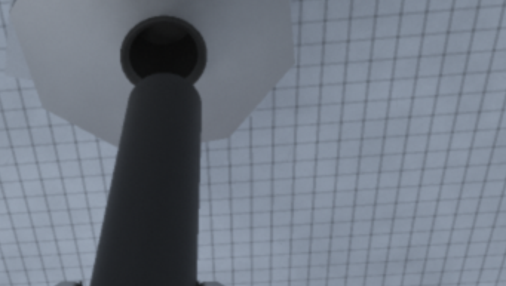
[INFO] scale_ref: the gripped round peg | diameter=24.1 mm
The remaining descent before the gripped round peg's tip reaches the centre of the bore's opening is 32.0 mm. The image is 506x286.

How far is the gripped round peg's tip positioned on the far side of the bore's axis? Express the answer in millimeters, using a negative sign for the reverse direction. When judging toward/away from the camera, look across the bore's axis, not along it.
0

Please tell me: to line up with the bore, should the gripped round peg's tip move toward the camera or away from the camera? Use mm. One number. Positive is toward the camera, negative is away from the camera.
0

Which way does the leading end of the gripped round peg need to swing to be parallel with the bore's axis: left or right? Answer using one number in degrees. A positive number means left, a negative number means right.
+4

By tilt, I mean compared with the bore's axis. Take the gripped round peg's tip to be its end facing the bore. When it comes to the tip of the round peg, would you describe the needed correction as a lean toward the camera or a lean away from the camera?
Toward

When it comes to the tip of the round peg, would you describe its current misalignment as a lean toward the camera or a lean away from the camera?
Away

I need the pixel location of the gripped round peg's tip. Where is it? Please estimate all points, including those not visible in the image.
[164, 107]

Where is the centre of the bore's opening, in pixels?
[163, 58]

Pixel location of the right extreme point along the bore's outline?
[198, 57]

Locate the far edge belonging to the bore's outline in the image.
[164, 88]

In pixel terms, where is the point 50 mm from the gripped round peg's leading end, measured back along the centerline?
[154, 195]

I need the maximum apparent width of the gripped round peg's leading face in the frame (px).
74 px

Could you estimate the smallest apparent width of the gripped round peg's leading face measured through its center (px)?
66 px

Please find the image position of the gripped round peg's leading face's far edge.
[165, 139]

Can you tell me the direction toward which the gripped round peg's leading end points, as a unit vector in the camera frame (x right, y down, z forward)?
[0.08, -0.58, 0.81]

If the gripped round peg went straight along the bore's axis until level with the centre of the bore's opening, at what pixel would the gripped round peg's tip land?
[163, 58]

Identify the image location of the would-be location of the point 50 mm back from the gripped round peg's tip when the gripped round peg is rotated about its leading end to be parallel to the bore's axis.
[166, 206]

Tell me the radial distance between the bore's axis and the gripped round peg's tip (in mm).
0 mm
